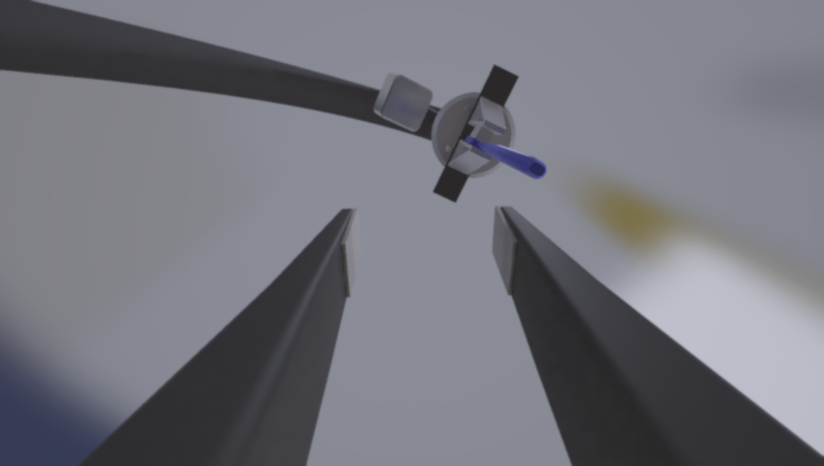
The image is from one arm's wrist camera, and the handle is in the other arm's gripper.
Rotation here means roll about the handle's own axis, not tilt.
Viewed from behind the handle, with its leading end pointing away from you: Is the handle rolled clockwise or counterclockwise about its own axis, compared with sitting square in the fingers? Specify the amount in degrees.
Counterclockwise, 6°
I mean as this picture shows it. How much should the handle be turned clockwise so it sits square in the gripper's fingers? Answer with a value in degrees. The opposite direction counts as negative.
-6
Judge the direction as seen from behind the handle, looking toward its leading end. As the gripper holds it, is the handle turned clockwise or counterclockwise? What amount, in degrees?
Counterclockwise, 6°
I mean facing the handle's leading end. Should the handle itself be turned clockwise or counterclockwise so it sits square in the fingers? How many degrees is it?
Counterclockwise, 6°
